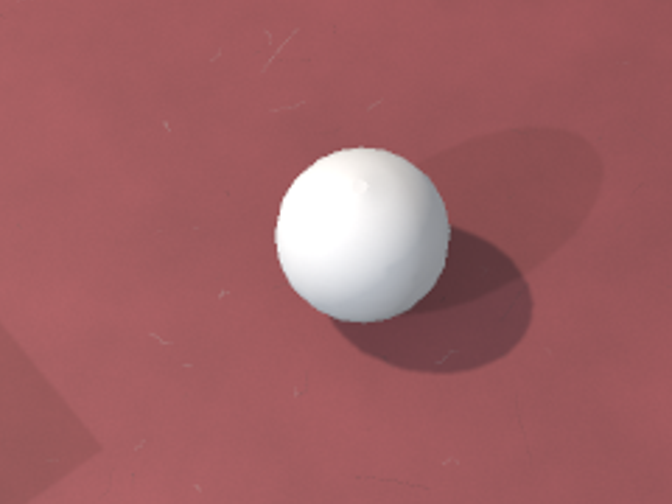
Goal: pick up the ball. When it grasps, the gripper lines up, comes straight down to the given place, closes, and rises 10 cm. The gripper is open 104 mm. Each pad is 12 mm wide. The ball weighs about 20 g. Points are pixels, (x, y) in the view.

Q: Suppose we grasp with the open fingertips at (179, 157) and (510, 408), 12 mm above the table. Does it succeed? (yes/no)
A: yes
